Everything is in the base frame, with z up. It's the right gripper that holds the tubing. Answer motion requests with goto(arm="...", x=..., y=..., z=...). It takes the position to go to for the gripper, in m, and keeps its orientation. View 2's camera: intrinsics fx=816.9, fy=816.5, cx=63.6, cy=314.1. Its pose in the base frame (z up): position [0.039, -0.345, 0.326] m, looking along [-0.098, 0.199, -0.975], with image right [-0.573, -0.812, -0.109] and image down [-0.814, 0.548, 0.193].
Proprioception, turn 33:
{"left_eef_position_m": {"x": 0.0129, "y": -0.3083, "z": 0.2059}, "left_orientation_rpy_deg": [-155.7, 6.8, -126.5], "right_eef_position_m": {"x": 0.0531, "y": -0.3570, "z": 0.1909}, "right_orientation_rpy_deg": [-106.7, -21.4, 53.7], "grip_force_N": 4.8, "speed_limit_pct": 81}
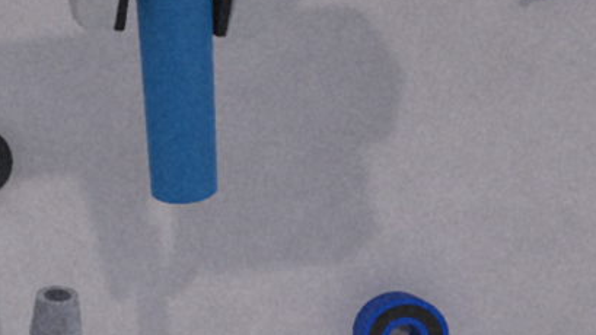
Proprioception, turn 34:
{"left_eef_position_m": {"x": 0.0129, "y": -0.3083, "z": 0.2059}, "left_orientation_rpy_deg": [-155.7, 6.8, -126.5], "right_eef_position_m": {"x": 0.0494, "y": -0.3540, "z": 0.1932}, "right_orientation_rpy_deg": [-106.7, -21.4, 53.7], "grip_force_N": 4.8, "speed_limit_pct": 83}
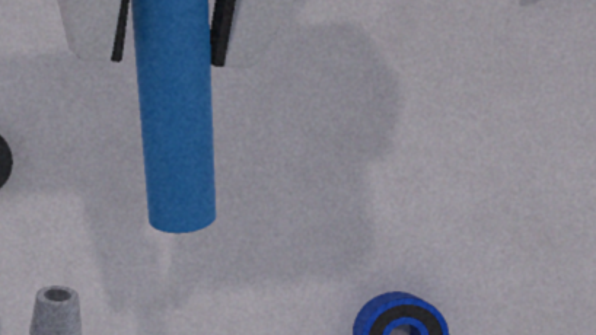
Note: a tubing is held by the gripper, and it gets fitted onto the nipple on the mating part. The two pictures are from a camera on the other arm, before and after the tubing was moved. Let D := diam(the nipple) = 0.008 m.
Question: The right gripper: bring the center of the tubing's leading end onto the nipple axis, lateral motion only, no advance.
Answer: goto(arm="right", x=0.0544, y=-0.3349, z=0.2218)

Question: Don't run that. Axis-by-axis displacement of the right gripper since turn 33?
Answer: {"x": -0.0037, "y": 0.0030, "z": 0.0023}
